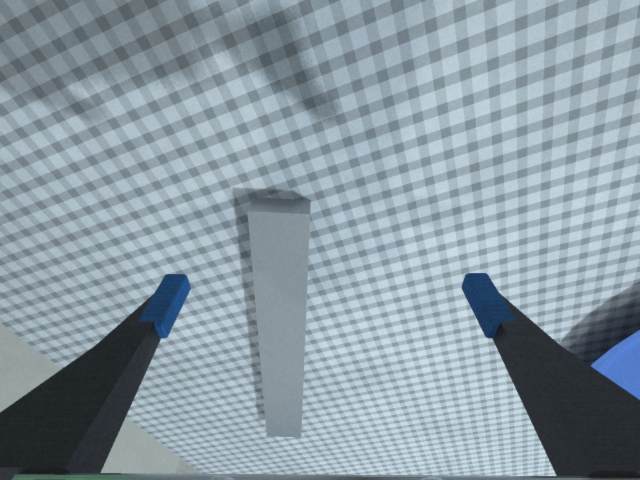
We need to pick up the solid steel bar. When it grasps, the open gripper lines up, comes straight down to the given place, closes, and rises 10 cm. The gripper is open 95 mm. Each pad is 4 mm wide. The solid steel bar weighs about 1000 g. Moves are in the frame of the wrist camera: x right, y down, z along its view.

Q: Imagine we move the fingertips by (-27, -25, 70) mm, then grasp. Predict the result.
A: It swings in the fingers, since they grip too far from its center of mass.
